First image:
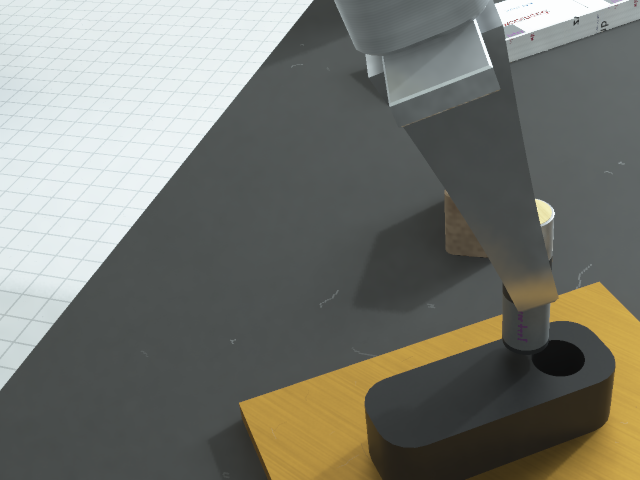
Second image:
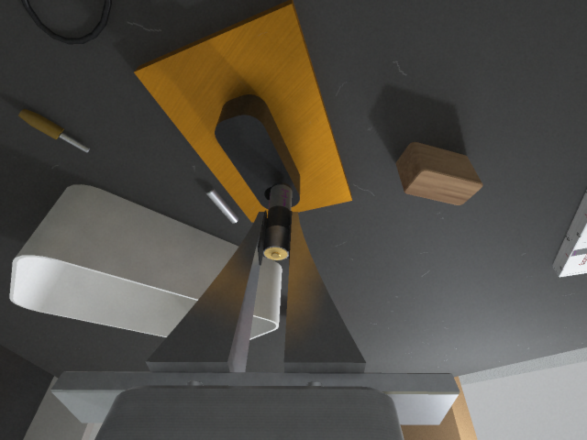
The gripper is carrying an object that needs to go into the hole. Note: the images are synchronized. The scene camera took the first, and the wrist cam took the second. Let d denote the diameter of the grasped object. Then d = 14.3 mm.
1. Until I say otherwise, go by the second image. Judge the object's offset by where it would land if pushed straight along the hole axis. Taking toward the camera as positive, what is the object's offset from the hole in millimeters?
10 mm
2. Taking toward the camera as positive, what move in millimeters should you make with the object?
-10 mm
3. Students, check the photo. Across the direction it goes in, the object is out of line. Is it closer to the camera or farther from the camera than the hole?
Closer
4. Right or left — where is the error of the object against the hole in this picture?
Right
